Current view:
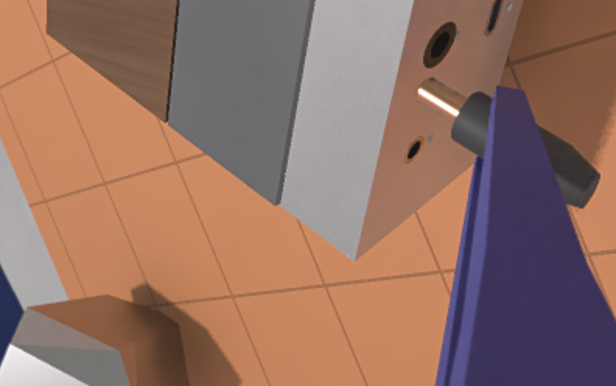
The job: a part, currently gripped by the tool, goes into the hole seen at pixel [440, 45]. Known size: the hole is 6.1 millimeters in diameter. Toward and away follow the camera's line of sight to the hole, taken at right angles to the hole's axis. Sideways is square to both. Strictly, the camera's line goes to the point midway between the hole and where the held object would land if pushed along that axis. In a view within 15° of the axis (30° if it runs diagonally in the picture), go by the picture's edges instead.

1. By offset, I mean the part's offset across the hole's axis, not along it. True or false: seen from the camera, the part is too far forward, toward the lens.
True
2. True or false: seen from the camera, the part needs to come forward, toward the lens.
False
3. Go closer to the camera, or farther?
Farther.
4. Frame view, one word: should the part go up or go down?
up
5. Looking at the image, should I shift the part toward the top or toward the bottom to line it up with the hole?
Shift it toward the top of the image.
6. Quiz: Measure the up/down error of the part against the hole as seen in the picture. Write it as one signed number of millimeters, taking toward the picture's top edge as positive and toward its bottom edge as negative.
-8.8 mm
